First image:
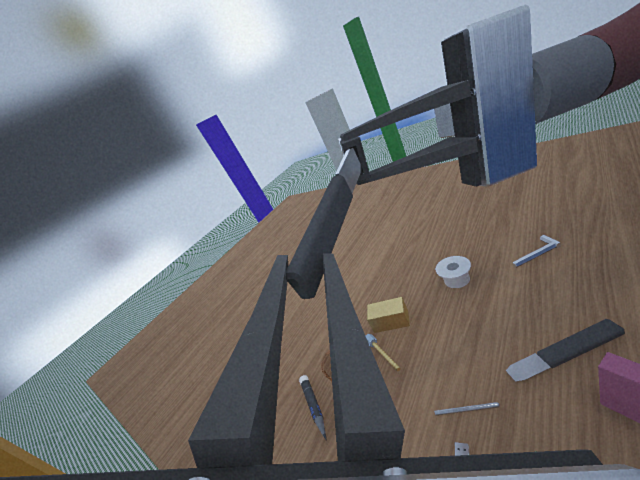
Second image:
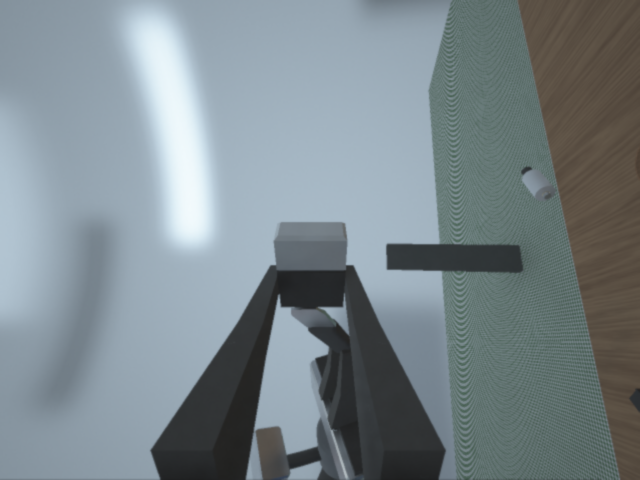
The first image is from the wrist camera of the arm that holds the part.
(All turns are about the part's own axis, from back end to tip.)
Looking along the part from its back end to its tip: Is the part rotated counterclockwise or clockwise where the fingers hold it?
counterclockwise
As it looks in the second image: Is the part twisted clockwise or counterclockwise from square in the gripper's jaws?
clockwise
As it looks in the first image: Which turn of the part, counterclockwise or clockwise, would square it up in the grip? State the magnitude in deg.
clockwise, 28°
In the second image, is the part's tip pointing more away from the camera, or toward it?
toward
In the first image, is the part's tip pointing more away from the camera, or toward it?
away
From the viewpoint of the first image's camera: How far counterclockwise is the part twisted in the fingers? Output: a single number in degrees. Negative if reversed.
28
